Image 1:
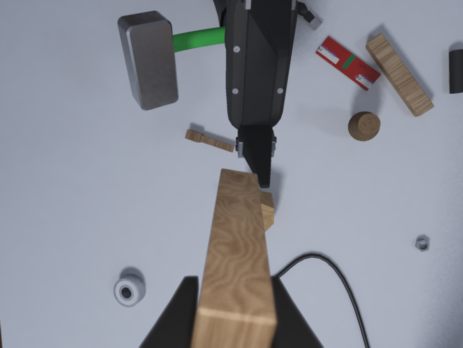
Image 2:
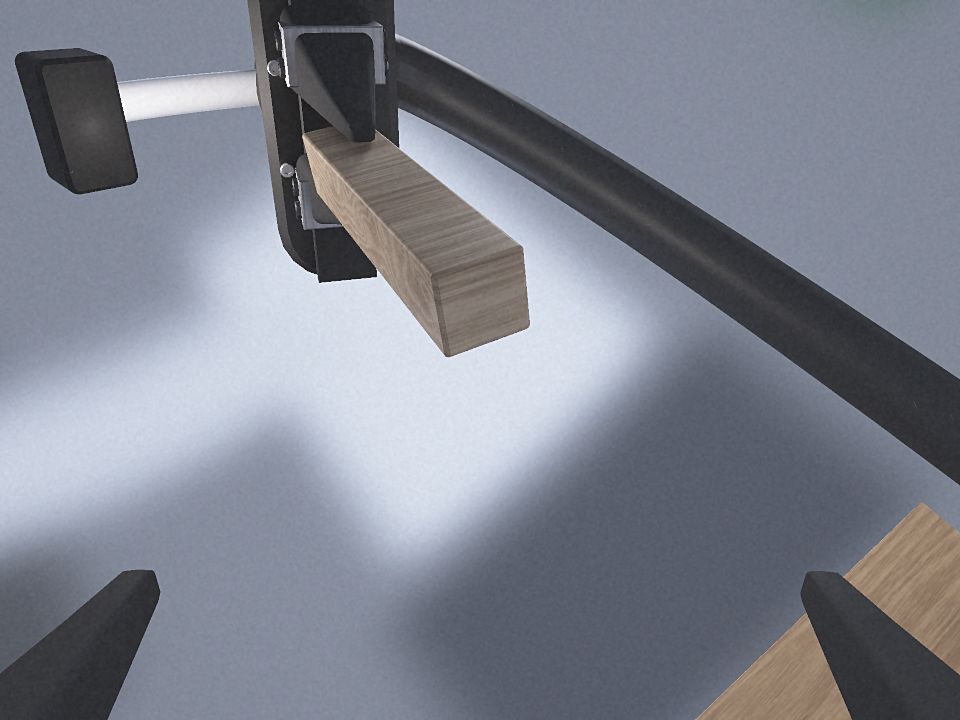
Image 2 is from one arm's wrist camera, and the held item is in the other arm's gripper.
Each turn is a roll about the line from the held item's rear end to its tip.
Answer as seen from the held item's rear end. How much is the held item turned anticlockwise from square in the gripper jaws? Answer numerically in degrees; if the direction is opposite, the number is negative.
-9
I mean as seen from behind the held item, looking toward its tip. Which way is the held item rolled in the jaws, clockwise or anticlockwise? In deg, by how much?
clockwise, 9°
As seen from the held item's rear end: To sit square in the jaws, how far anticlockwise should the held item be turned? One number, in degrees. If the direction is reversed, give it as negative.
9
